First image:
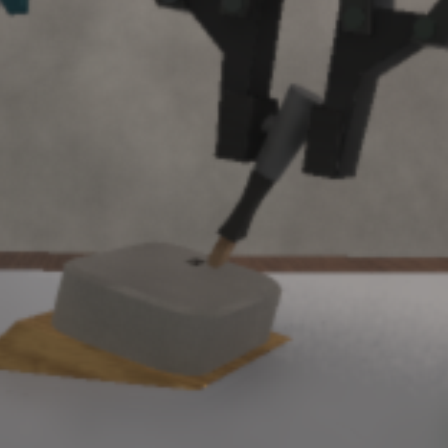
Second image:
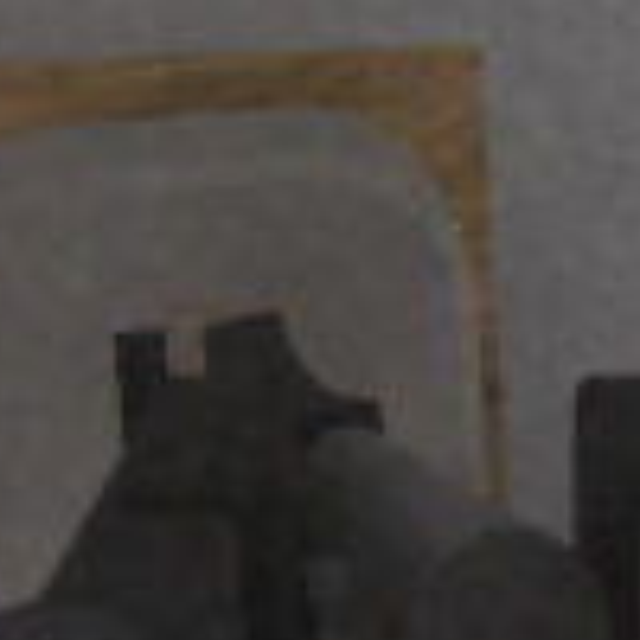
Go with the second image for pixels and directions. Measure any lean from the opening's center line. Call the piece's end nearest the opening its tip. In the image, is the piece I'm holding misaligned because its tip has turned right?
No
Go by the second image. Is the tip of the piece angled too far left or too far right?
Too far left
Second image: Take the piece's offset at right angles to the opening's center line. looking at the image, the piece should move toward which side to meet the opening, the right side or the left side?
the left side
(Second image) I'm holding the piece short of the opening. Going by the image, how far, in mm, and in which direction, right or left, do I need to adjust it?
4 mm, left
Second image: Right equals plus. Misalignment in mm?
4 mm
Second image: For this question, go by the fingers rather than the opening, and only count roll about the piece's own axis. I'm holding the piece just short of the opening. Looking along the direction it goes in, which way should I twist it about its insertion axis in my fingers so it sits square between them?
Clockwise
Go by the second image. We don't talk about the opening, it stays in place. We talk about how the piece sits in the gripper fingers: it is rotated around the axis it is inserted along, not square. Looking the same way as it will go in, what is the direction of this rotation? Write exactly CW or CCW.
CCW
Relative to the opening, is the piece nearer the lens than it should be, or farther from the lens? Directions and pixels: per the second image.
Nearer
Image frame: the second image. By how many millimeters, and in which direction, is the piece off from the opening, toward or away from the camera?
2 mm toward the camera
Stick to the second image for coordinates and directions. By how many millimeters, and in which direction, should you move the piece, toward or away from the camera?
2 mm away from the camera
